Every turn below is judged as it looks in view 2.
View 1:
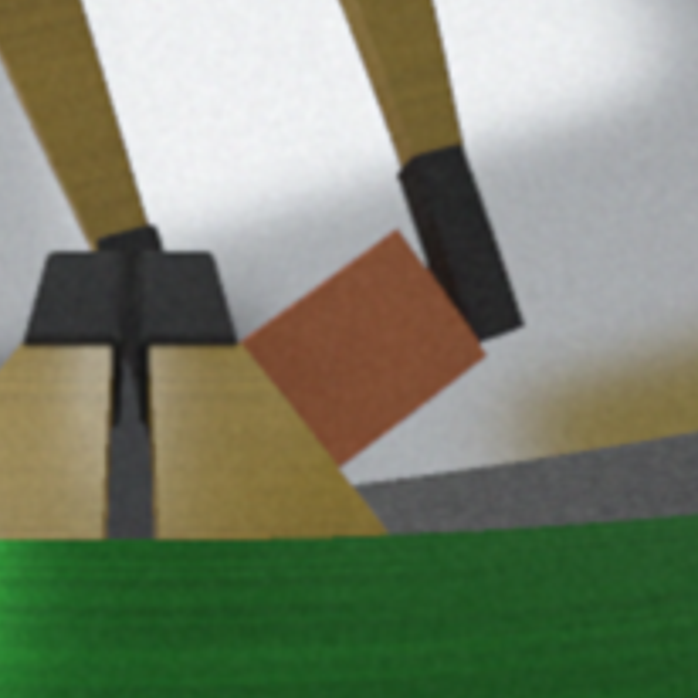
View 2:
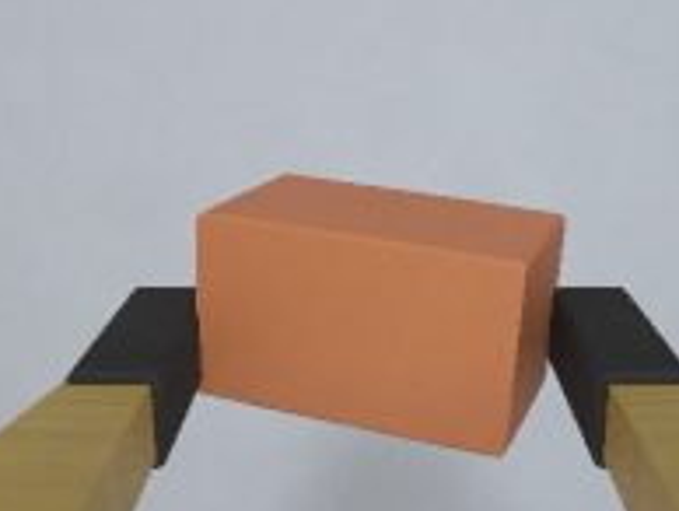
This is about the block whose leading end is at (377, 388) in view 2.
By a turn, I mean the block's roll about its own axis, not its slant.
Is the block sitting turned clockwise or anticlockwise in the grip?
clockwise
